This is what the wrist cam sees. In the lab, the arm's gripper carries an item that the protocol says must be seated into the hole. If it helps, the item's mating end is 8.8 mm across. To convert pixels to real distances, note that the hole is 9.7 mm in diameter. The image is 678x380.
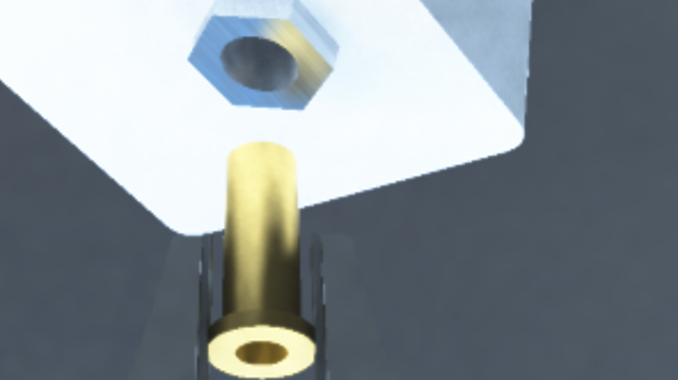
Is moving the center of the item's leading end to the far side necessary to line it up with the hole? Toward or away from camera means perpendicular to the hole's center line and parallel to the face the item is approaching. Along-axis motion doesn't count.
No
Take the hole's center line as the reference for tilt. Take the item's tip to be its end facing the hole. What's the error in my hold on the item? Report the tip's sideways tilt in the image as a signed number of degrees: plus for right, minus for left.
-12°
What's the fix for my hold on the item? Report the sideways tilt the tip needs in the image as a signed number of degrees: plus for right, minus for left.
12°
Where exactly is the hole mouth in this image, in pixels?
[259, 64]
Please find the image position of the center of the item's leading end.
[261, 162]
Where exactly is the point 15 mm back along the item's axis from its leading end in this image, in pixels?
[261, 270]
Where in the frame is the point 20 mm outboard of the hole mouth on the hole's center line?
[220, 197]
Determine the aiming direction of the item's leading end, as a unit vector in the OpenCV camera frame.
[0.00, -0.73, 0.69]
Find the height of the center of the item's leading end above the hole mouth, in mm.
7
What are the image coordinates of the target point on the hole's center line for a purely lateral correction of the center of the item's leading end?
[245, 110]
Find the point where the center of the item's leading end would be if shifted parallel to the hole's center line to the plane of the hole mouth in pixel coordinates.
[273, 117]
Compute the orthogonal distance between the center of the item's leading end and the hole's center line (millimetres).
10
